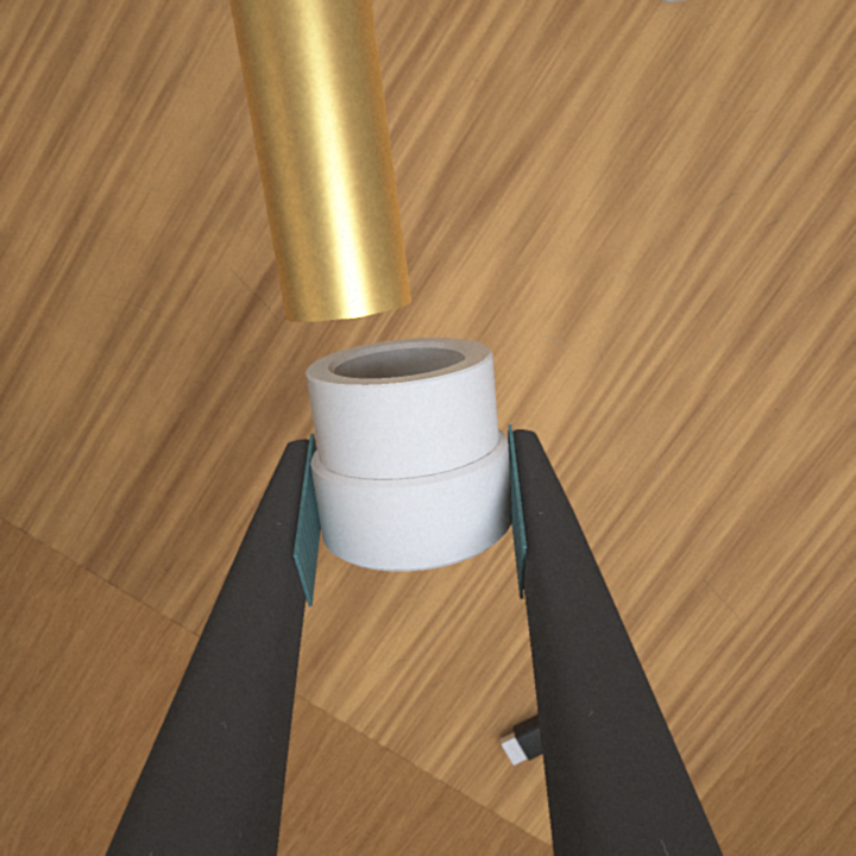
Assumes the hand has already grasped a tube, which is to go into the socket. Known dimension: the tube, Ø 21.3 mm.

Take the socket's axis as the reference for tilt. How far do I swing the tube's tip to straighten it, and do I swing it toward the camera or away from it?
3.0°, away from the camera
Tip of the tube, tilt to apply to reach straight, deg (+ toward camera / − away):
-3.0°
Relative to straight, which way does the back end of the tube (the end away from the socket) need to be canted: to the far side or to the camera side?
Camera side
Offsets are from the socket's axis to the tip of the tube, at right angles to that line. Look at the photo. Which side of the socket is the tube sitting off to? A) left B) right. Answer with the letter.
A
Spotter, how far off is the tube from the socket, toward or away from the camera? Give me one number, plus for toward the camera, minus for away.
-3.6 mm
